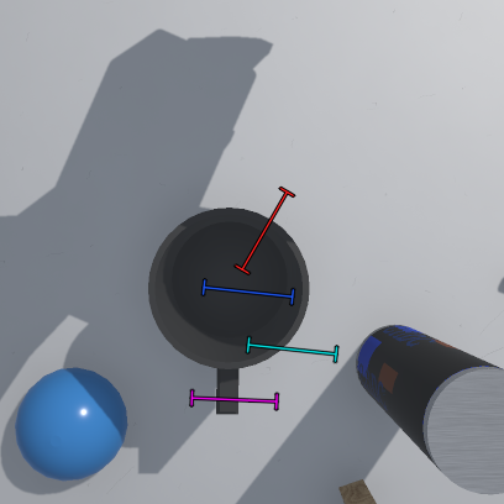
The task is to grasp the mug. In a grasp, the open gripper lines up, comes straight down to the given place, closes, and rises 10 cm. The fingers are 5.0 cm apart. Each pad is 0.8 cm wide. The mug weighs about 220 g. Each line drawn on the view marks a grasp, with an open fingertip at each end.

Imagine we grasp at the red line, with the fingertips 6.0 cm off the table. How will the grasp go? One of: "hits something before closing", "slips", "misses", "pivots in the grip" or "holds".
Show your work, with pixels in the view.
Open fingertips: (242, 269) and (287, 192)
Way in: clear.
The fingers overlap it by 2.3 cm from their tips.
Width at the pads: 0.3 cm
Once gripped, the pads press on it head-on.
Weight: about 220 g
Center of mass: (229, 292), 4.5 cm horizontally from the middle of where it's gripped
The pads can hold that.
Answer: holds
